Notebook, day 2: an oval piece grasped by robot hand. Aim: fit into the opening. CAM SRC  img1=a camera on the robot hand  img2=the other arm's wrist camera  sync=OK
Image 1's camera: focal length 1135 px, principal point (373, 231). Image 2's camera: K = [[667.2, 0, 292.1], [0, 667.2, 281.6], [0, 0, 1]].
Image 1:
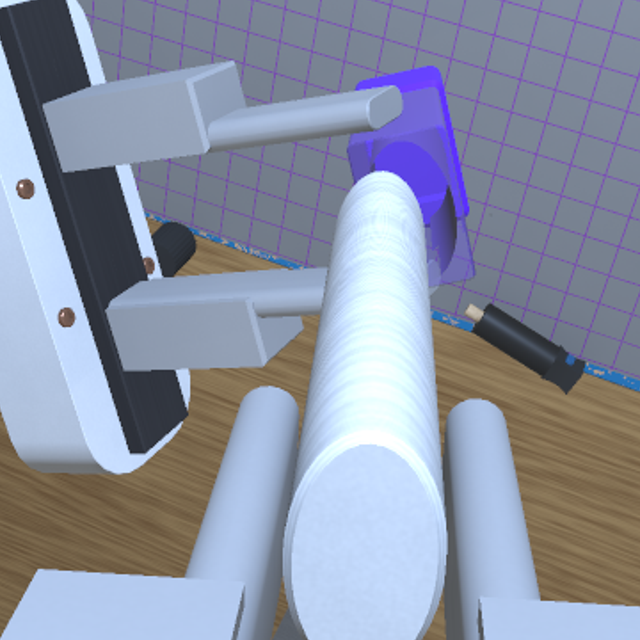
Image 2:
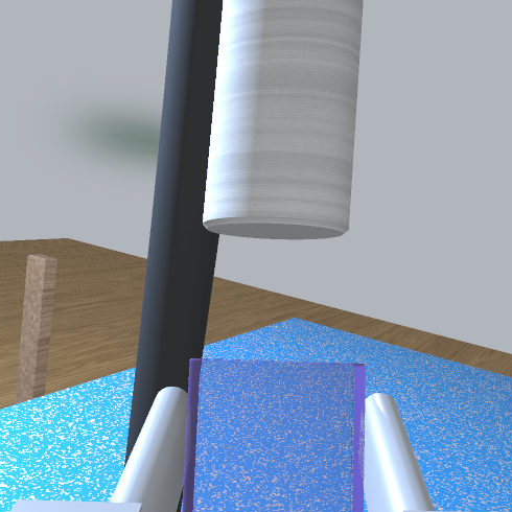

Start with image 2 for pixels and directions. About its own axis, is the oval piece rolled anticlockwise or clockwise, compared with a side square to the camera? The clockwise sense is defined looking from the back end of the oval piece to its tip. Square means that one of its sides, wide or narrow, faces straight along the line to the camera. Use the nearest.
Clockwise
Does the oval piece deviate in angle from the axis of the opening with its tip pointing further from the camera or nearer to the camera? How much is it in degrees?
0°
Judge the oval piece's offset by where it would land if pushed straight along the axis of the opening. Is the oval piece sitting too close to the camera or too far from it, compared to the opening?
Too close
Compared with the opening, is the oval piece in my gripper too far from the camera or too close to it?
It's too close to the camera.
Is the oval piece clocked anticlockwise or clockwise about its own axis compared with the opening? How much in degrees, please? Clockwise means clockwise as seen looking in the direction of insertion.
Clockwise, 16°
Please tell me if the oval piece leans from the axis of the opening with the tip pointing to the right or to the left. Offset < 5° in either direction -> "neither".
neither
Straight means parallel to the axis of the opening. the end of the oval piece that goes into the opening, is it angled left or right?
left
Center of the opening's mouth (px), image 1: (412, 213)
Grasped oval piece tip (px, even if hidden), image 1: (378, 248)
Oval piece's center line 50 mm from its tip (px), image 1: (373, 361)
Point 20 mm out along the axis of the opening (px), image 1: (412, 240)
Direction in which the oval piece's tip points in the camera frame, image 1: [0.02, -0.32, 0.95]
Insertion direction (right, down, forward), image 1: [0.03, -0.28, 0.96]
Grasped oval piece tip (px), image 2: (273, 231)
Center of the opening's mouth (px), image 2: (277, 361)
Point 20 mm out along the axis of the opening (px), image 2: (281, 267)
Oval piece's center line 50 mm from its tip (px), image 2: (291, 4)
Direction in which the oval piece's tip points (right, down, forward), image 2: [-0.07, 0.99, -0.13]
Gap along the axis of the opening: 26.4 mm
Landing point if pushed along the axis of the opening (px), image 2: (269, 360)
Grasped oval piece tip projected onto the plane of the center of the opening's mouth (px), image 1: (381, 211)
